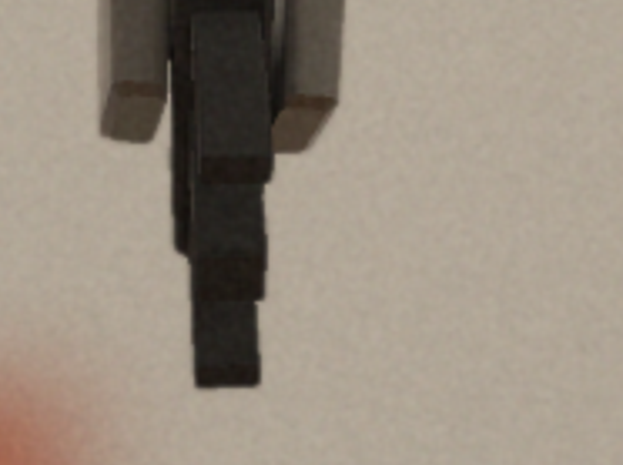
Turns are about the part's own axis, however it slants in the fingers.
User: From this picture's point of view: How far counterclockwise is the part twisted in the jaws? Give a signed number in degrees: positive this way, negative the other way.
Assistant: +6.9
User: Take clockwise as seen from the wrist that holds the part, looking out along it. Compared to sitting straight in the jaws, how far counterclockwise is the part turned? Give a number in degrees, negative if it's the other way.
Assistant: -6.9
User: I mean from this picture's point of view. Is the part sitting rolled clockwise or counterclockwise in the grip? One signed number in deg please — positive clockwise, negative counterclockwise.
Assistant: -6.9
